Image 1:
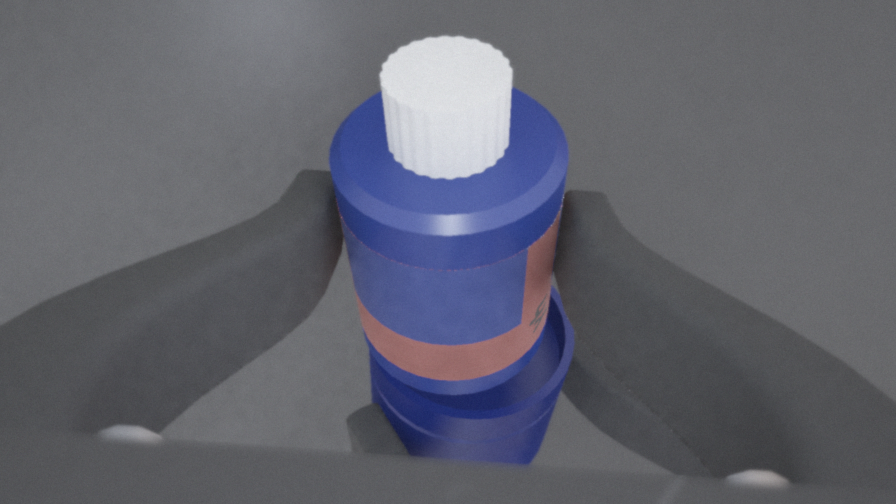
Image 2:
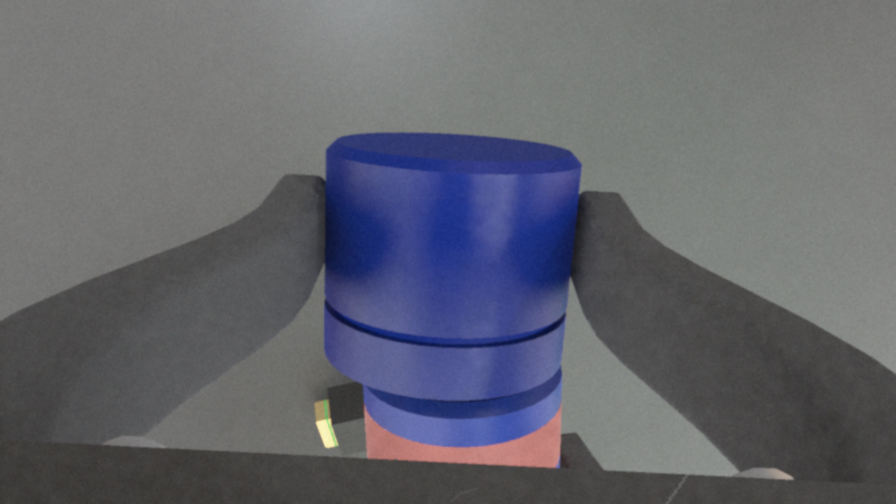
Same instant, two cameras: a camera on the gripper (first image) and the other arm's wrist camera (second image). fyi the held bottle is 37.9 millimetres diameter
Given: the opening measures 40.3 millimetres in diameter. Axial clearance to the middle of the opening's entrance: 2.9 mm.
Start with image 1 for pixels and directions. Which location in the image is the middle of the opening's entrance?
(471, 325)

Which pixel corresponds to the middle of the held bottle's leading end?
(454, 319)

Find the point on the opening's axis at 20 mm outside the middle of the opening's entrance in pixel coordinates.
(480, 265)

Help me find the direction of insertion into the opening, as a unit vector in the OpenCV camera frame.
[-0.06, 0.66, 0.75]

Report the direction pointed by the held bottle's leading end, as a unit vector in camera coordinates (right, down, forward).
[0.02, 0.66, 0.75]

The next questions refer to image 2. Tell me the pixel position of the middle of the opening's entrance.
(443, 345)

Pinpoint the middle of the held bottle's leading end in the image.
(462, 357)

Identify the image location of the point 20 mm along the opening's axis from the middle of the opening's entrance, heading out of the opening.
(437, 440)

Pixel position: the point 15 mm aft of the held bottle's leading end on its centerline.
(463, 427)

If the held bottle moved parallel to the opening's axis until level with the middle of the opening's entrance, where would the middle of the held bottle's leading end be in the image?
(463, 343)

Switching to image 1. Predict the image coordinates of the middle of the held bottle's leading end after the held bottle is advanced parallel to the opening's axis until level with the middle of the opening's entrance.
(453, 327)

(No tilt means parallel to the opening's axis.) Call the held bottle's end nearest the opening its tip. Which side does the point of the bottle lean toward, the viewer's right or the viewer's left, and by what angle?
The viewer's right, 4.6°

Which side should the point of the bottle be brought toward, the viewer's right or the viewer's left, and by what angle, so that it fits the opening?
The viewer's left, 4.6°

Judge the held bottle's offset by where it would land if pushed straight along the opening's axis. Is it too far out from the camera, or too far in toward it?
Too far in toward the camera, 1.0 mm.

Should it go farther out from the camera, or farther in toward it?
Farther out from the camera, 1.0 mm.

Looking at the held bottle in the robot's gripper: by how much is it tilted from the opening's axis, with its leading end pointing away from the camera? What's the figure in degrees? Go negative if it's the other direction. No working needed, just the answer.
0.8

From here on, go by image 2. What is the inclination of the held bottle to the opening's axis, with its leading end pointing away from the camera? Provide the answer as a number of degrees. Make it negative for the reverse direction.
-2.2
